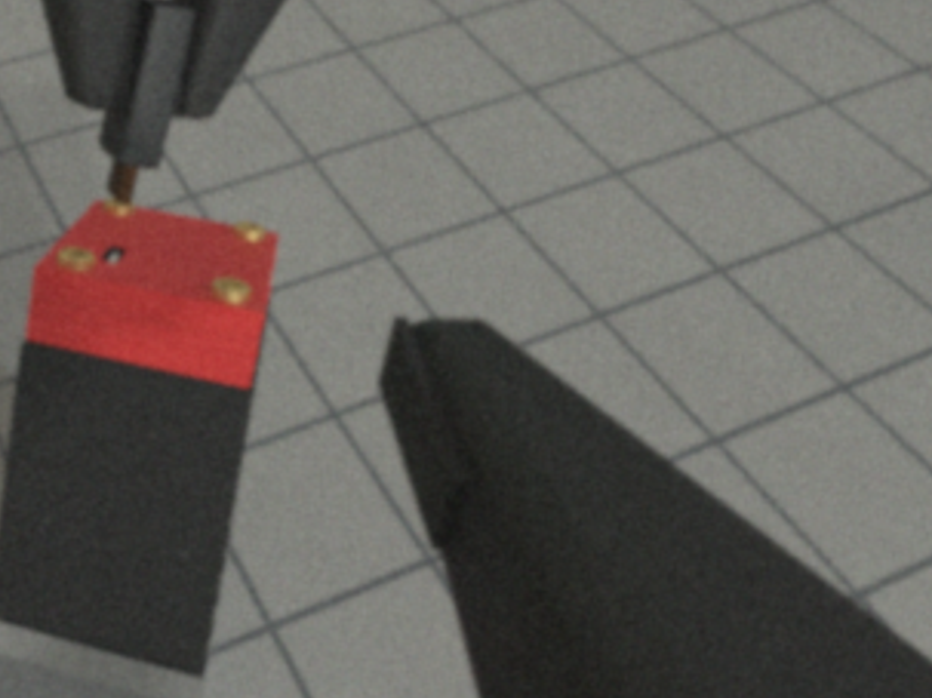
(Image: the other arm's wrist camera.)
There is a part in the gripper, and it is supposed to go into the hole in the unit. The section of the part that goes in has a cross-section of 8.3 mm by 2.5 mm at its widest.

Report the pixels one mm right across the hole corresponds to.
5.9

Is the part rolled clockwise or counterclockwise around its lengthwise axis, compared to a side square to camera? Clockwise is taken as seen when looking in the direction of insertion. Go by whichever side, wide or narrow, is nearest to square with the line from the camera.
counterclockwise

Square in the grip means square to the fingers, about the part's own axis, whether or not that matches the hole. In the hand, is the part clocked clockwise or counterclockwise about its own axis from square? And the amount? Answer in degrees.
Can't tell exactly from this view: somewhere between 25 degrees clockwise and 4 degrees counterclockwise. A closer look or another angle would help.

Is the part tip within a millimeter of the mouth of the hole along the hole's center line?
no

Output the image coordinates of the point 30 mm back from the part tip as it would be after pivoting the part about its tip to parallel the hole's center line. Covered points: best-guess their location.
(143, 15)

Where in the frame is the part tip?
(118, 197)

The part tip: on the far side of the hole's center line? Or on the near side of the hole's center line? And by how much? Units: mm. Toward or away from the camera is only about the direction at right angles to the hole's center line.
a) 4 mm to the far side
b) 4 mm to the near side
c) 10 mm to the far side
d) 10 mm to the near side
b

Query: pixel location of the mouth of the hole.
(113, 254)

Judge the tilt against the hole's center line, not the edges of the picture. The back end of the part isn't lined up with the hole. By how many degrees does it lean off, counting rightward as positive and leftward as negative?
+5°

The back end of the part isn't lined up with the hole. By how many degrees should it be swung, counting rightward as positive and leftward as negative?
-5°

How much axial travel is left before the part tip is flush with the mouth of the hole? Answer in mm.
11 mm

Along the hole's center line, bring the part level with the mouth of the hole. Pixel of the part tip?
(109, 260)

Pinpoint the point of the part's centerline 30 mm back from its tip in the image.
(159, 18)

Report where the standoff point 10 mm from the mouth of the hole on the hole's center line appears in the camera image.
(121, 197)

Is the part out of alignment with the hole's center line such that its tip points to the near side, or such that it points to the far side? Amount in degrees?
far side, 1 degree

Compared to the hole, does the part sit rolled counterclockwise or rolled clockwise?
counterclockwise
